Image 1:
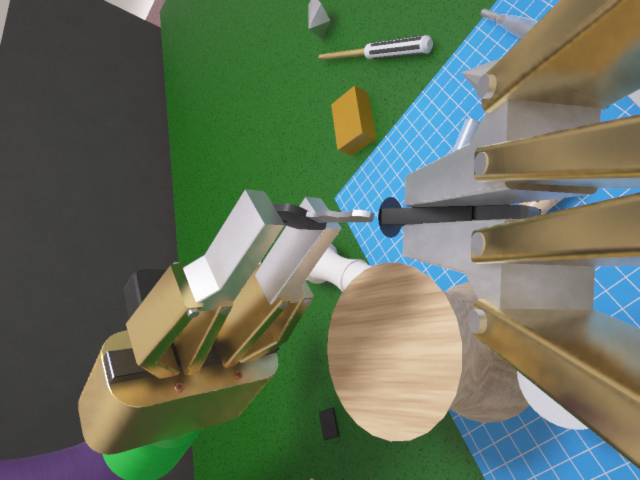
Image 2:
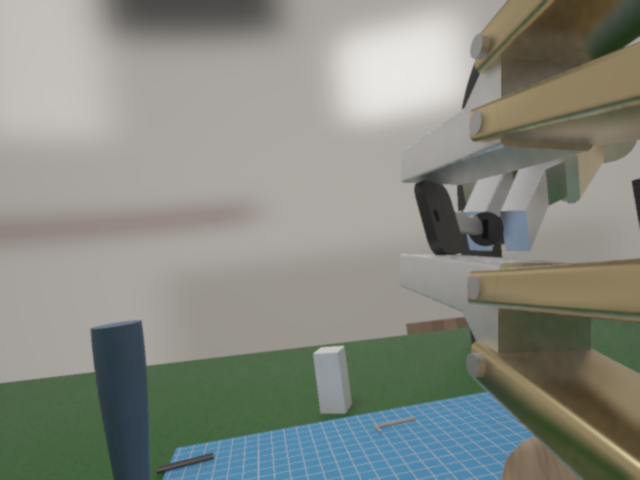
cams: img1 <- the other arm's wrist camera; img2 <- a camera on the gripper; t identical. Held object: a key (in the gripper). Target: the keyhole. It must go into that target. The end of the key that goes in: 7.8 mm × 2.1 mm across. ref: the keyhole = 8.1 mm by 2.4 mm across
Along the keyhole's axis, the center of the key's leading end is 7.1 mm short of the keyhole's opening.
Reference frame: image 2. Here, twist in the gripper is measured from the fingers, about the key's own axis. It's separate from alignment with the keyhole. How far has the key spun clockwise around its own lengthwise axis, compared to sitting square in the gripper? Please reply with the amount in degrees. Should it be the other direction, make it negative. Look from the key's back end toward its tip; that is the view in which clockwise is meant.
-17
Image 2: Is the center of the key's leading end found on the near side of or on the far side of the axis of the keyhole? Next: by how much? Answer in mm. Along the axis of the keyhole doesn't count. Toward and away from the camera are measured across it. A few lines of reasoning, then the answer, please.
Image 2: tip at (478,224), keyhole at (485,229)
Image 1: tip at (372,215), keyhole at (391,217)
Let g be the gap along the axis, d the offset away from image 2's camera, and s the offset downward in image 2
s ≈ -1.2 mm
In image 2 it looks 2.6 mm out along the axis: 0.26 g + 0.96 d + 0.01 s = 2.6
In image 1 it looks 6.4 mm out along the axis: 0.8 g + 0.06 d - 0.6 s = 6.4
Solving: g = 7.0 mm, d = 0.8 mm
Answer: Far side, 0.8 mm
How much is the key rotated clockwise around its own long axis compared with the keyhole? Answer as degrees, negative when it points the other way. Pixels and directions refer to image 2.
-17
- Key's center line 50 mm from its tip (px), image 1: (282,217)
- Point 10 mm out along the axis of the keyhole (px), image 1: (368,217)
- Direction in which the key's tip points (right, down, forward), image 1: [0.68, 0.02, -0.73]
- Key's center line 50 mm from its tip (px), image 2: (430,217)
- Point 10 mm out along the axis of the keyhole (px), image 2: (478,227)
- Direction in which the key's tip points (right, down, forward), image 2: [0.58, 0.03, 0.81]
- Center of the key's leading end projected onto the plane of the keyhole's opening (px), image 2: (483,225)
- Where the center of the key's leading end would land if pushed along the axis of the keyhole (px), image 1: (388,215)
